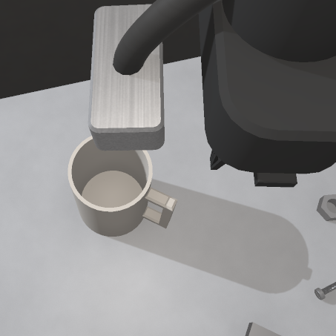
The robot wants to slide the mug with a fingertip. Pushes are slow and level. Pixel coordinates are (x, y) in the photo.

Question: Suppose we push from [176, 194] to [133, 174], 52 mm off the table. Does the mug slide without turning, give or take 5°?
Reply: No
